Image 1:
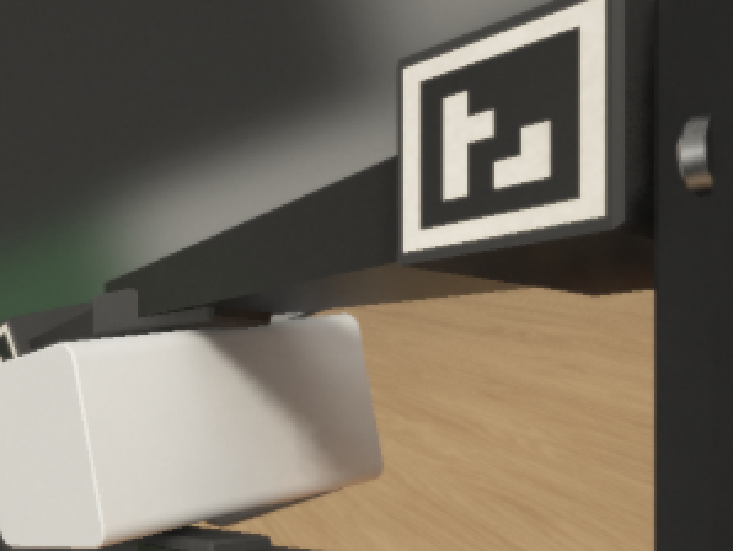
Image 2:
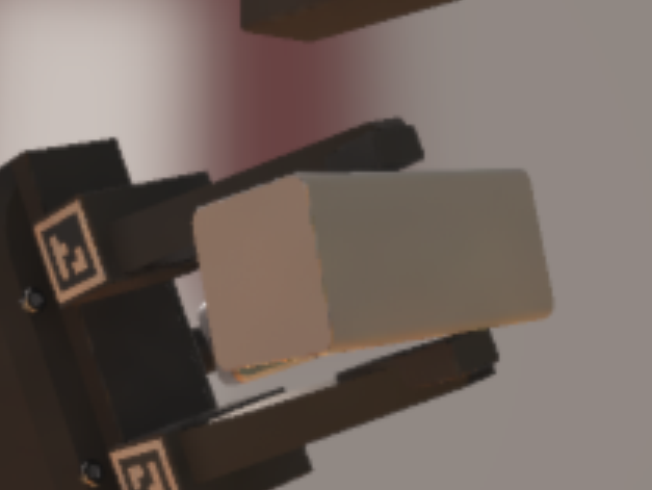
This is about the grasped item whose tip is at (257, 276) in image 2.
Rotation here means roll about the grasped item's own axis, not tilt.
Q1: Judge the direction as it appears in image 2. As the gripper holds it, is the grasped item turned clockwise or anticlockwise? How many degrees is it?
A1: Clockwise, 6.0°

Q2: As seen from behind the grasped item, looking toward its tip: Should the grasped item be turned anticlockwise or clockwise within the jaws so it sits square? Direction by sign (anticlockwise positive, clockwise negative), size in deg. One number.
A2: -6.0
